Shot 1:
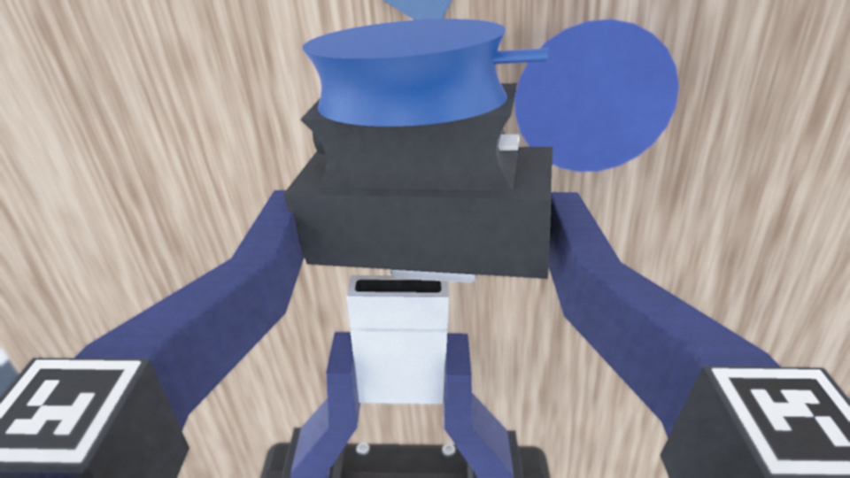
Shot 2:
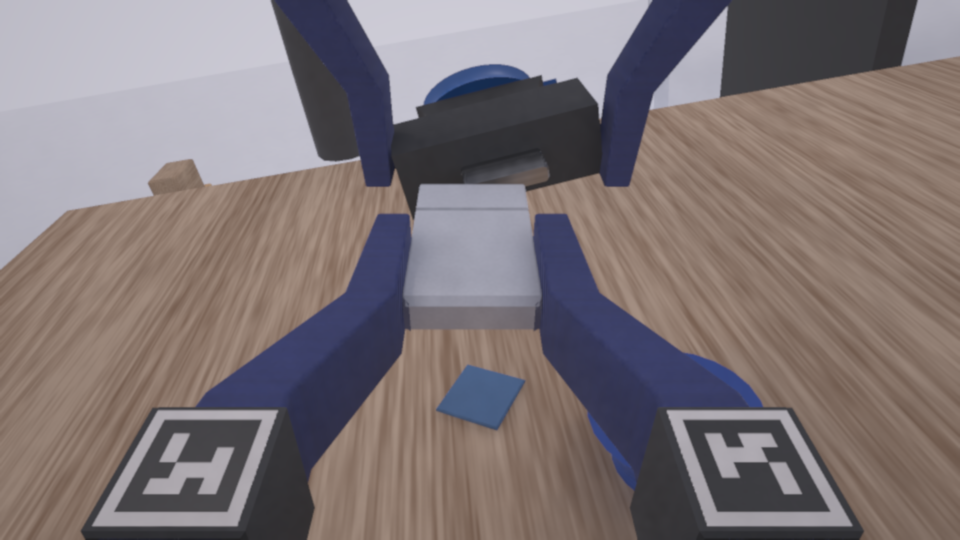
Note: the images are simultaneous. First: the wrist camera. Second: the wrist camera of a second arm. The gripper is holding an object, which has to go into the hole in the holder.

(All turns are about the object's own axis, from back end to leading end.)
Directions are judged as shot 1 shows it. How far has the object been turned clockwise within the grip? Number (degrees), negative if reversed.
12
